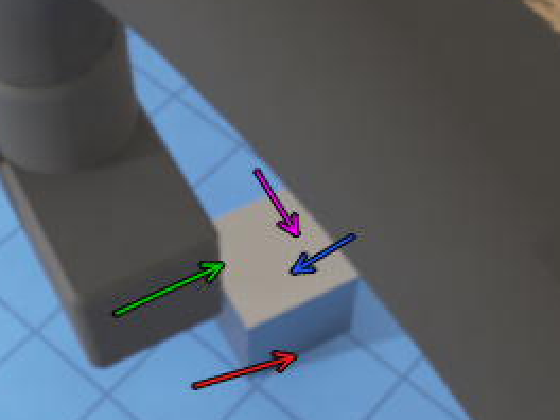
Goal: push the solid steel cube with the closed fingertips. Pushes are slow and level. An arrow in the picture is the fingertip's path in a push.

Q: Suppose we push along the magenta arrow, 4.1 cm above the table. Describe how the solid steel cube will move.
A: It slides, and turns clockwise by about 20° (seen from above).
